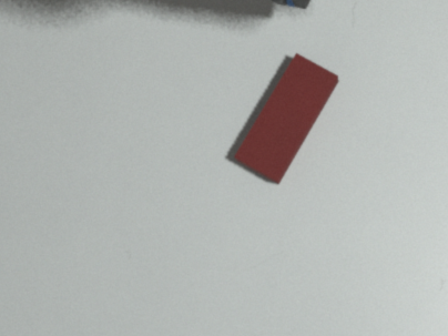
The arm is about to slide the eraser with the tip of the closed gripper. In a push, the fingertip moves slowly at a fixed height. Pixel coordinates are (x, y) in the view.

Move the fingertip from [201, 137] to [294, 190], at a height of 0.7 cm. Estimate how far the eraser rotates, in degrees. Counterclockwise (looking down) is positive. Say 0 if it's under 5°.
51

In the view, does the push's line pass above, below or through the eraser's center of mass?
Below it

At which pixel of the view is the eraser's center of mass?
[287, 118]

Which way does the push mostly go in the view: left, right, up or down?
right
